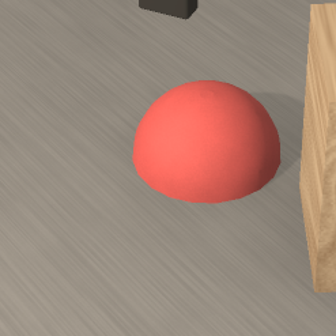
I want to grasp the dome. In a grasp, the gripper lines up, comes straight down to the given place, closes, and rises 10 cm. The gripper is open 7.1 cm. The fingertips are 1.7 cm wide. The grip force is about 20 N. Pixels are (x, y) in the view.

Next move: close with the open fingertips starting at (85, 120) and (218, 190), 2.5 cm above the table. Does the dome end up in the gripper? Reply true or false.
false
